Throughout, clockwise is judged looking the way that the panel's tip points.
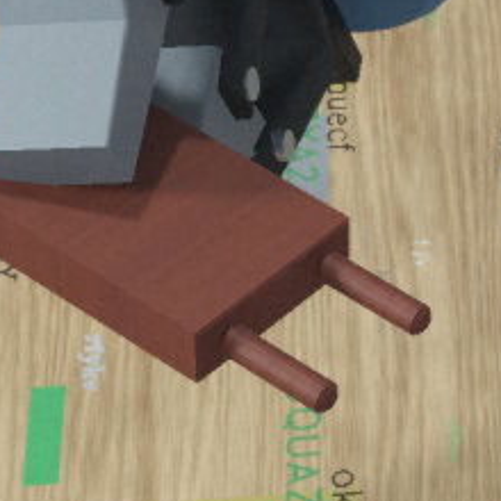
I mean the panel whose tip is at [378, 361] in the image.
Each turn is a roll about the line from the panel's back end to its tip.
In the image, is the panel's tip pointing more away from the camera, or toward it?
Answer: toward
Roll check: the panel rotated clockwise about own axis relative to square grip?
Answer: no
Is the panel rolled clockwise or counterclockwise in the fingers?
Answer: counterclockwise
